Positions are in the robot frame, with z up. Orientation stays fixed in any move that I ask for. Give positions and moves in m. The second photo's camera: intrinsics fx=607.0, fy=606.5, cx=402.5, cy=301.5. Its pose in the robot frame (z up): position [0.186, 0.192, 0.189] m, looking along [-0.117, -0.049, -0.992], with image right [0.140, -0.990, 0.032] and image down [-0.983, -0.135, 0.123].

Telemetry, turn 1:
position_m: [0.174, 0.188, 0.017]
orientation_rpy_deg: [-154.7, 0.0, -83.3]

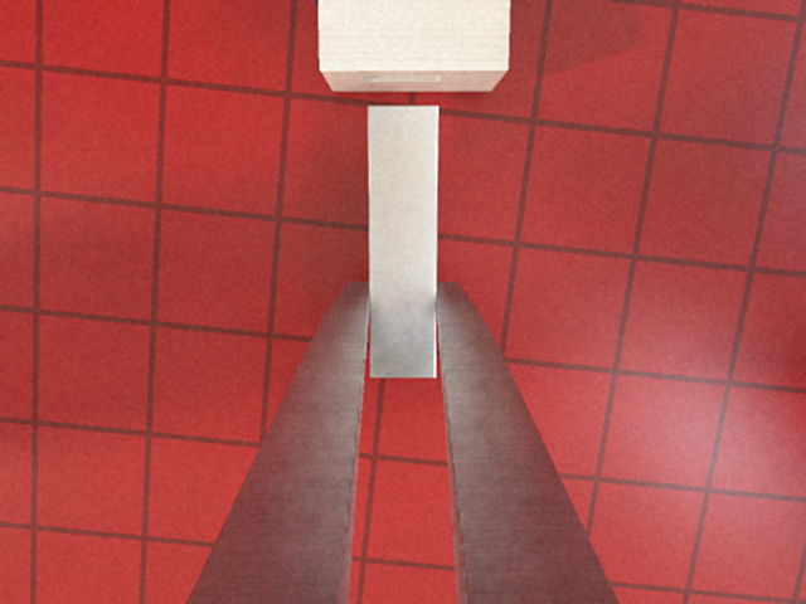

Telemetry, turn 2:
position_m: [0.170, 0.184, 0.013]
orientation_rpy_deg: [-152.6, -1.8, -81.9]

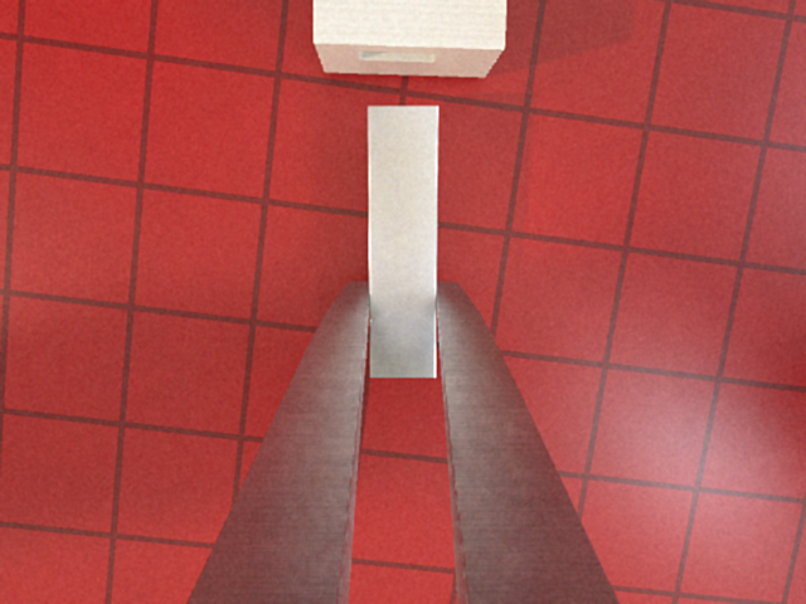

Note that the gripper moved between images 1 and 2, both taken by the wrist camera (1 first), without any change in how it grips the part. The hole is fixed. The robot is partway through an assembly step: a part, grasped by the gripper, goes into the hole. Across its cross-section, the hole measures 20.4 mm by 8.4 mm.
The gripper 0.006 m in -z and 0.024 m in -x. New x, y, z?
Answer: [0.146, 0.184, 0.007]
